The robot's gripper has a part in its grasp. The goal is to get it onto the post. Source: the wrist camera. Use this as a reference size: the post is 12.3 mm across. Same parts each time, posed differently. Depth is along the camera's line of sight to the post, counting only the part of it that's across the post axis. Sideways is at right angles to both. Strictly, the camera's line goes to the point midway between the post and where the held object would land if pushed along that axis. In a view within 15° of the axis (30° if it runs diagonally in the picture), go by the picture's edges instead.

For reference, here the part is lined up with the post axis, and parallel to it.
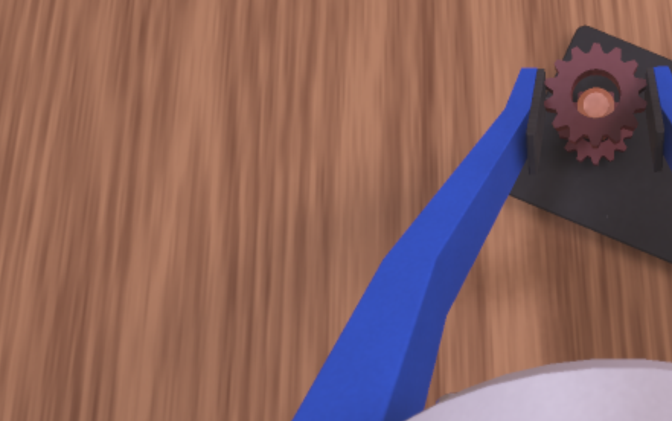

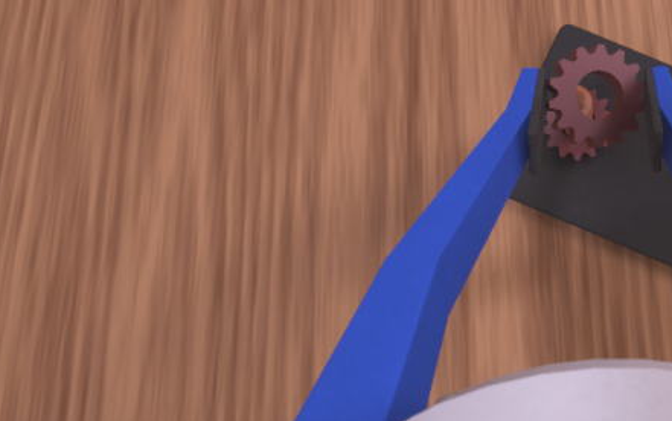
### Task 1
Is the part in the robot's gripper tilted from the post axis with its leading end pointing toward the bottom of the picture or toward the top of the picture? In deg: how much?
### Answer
5° up
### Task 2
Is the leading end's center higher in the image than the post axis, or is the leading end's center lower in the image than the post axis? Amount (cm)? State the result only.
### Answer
0.14 cm lower
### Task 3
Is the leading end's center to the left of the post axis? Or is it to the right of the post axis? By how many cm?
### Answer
0.64 cm right
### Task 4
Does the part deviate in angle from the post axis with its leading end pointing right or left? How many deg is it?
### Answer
16° left

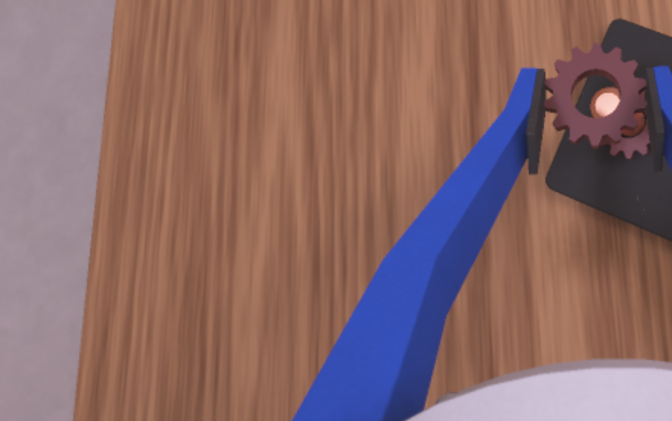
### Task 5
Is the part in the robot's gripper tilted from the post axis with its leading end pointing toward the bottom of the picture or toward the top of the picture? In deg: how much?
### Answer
3° down
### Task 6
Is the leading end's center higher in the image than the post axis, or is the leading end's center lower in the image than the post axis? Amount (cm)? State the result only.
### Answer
0.08 cm higher
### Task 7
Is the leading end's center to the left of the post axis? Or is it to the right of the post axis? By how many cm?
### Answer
0.18 cm left
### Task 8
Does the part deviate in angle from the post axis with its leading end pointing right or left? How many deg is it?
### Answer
11° left

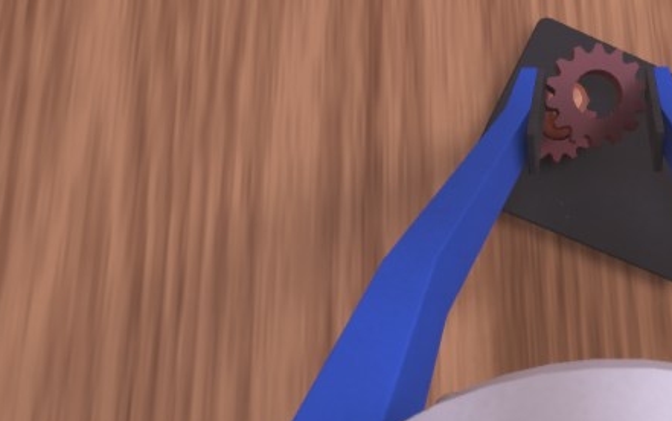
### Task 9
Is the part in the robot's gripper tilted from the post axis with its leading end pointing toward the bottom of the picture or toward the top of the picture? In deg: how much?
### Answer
2° up
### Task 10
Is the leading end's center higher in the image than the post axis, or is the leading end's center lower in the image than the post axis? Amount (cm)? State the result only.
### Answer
0.03 cm lower
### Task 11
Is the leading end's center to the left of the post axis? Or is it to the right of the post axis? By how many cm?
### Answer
0.73 cm right
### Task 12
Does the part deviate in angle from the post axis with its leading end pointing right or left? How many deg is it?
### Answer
2° left

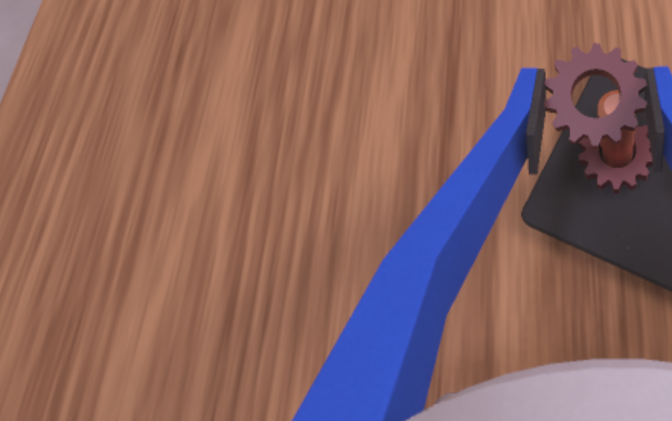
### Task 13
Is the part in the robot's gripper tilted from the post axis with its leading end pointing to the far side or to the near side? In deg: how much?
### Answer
11° to the far side
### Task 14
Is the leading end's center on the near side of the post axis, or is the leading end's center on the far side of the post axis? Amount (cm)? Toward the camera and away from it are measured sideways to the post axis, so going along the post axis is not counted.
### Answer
0.07 cm to the far side
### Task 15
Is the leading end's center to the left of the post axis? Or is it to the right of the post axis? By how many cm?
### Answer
0.64 cm left
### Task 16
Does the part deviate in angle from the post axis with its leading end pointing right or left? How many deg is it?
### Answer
2° left

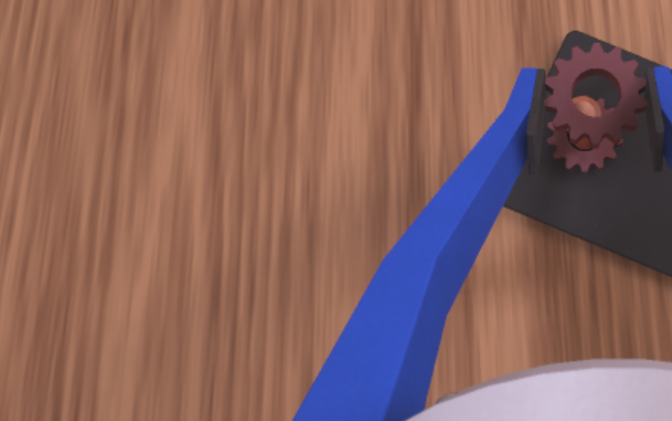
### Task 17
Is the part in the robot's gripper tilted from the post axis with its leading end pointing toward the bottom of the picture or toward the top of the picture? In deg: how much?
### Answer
3° down
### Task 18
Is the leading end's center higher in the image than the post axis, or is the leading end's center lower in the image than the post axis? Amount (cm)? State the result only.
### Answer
0.34 cm higher
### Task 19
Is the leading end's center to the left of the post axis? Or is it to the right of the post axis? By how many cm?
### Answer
0.43 cm right
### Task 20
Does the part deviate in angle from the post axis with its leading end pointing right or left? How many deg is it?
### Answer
2° left

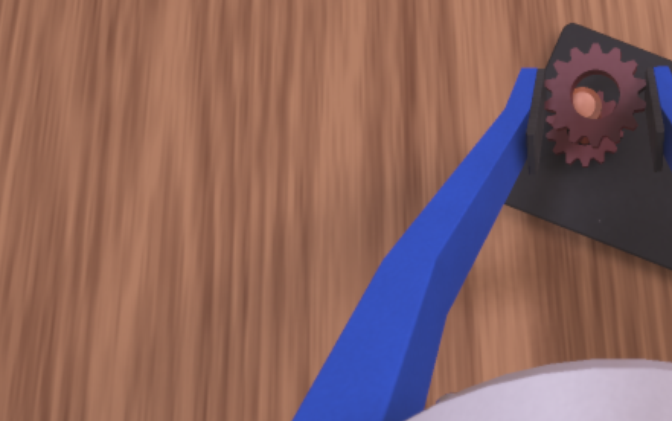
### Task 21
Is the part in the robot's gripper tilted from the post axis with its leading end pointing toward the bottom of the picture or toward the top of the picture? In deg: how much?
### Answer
3° up
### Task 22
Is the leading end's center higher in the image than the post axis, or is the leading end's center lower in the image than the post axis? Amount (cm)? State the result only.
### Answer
0.18 cm higher
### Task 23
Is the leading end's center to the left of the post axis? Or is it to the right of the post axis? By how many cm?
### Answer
0.45 cm right
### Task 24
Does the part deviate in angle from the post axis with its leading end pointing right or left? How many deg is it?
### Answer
3° right

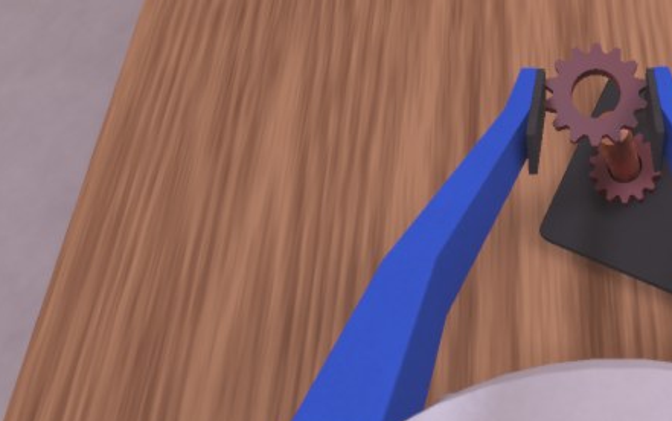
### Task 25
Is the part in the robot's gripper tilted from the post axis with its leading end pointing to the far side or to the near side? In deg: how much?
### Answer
14° to the far side
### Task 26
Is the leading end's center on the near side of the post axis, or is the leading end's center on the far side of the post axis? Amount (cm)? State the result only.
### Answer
0.08 cm to the far side
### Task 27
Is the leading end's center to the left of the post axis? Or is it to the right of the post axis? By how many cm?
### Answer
0.16 cm left
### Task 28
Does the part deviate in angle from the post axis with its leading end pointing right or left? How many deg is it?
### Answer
4° left
